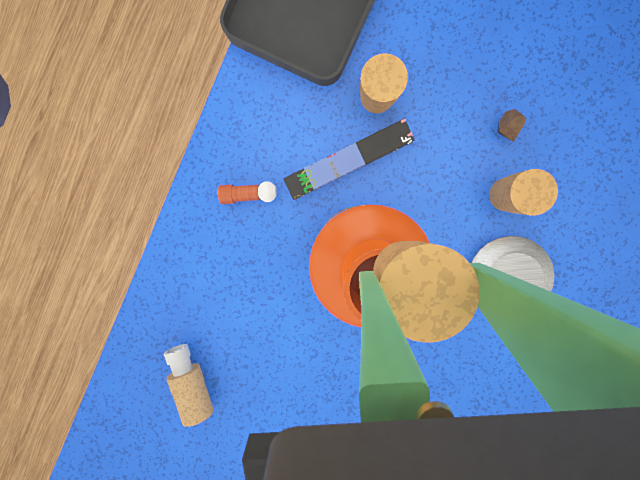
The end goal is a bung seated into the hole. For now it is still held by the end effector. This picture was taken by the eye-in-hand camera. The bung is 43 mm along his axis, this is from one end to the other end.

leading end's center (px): (404, 271)
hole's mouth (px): (384, 288)
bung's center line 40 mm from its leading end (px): (426, 292)
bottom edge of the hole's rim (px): (383, 322)
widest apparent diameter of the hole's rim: 70 px
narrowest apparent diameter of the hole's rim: 68 px
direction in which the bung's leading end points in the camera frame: [0.04, -0.09, 1.00]
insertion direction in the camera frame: [0.04, -0.09, 1.00]
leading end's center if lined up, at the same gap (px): (384, 289)
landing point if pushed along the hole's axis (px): (403, 270)
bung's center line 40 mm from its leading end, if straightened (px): (426, 292)
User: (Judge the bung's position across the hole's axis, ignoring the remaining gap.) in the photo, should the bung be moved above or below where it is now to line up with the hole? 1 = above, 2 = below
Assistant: 2
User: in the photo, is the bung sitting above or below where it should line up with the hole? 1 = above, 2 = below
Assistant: 1
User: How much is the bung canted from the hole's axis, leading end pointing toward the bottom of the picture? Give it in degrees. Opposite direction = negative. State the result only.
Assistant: 0
